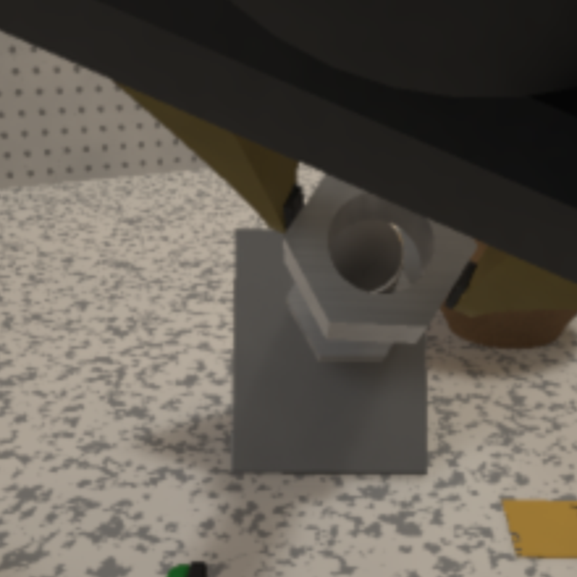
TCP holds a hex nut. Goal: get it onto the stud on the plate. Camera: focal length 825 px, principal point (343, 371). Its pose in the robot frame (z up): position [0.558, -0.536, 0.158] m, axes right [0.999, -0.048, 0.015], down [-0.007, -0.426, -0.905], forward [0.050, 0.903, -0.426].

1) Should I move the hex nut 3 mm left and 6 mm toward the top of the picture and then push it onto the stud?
No. Tilt the hex nut's tail end 2 deg toward the bottom of the picture, pivoting on its leading end. Then make that move, and push it straight on.

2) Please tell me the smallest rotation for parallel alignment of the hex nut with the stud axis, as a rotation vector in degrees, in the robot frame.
[2, -1, -1]

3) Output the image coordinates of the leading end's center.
(373, 266)

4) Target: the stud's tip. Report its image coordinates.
(361, 251)

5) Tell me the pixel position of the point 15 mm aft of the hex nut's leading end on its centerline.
(378, 248)

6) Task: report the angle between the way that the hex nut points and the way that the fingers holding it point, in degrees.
3

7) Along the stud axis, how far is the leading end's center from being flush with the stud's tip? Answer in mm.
Unclear from nearly end-on: about 0 to 14 mm. A side view would settle it.

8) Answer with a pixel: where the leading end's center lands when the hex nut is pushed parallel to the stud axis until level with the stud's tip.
(371, 274)

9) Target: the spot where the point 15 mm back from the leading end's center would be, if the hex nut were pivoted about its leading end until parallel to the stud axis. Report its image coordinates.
(377, 251)
